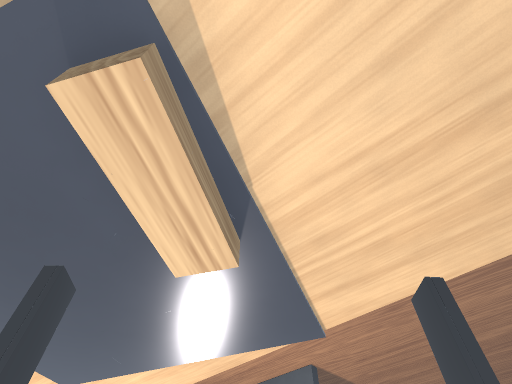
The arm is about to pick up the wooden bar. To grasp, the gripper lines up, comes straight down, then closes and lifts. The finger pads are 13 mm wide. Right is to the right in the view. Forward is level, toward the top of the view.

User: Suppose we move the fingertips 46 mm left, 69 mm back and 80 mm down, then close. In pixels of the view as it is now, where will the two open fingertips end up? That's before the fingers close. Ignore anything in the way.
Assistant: (94, 240) and (265, 245)

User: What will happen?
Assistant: It's held firmly, and lifts cleanly.

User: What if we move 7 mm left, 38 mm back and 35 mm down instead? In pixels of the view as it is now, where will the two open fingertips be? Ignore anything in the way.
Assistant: (118, 265) and (348, 272)
